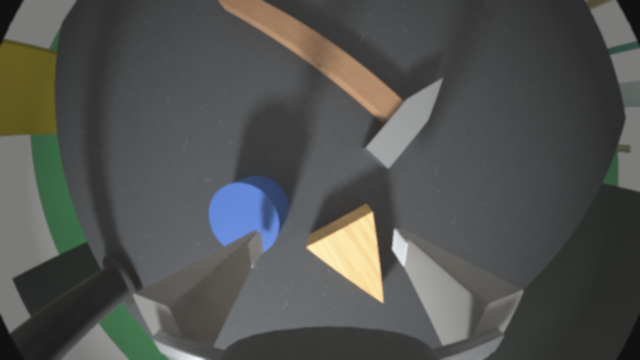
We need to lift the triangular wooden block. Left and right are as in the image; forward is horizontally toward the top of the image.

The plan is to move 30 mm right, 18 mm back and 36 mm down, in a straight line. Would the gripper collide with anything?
Yes
